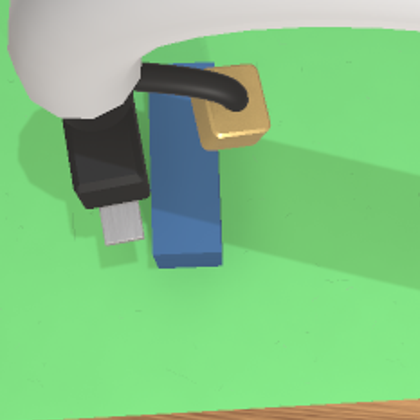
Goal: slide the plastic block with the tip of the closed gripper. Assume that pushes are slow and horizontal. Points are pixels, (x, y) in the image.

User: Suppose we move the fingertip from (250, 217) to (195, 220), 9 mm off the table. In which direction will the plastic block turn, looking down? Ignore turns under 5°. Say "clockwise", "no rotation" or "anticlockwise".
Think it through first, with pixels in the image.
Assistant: In the image, it goes mostly left.
The center of mass is at (185, 166). Projected to the push's height, it's at (187, 172).
The push's line passes below the center of mass.
Pushing left, below the center of mass, turns it clockwise.
Answer: clockwise
